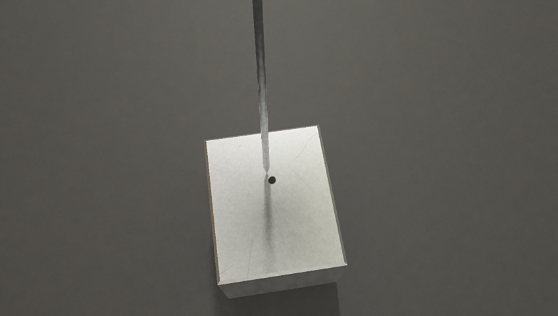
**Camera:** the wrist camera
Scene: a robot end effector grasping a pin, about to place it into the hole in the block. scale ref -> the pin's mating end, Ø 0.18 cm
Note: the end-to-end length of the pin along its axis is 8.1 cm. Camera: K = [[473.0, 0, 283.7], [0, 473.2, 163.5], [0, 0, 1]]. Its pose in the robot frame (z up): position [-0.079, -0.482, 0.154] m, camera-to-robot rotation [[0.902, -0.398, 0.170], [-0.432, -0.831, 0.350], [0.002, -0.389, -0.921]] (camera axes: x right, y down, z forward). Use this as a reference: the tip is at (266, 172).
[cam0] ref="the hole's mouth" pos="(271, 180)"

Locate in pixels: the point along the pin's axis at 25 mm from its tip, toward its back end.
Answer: (263, 115)
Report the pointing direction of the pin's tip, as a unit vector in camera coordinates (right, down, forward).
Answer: [0.00, 0.56, 0.83]
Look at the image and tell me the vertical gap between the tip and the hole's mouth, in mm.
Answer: 0.2
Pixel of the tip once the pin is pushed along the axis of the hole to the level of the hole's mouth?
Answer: (266, 172)
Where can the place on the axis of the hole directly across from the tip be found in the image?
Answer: (271, 179)
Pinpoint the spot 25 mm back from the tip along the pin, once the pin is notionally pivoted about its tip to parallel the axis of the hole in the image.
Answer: (263, 133)
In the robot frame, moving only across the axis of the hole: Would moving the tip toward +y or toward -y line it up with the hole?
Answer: -y
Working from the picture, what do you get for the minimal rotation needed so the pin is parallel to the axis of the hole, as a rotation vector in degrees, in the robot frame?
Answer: [10, -5, 0]
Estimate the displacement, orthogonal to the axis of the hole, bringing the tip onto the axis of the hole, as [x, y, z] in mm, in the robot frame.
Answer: [0.3, -2.6, 0.0]
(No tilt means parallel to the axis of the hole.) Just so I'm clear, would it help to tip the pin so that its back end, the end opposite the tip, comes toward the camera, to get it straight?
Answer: Yes
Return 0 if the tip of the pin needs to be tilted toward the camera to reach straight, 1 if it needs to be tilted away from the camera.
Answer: 1
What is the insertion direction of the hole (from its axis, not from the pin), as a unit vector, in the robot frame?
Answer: [0.00, 0.00, -1.00]
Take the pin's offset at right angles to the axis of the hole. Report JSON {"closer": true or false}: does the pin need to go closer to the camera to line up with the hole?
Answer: {"closer": true}
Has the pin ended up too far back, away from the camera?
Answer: Yes
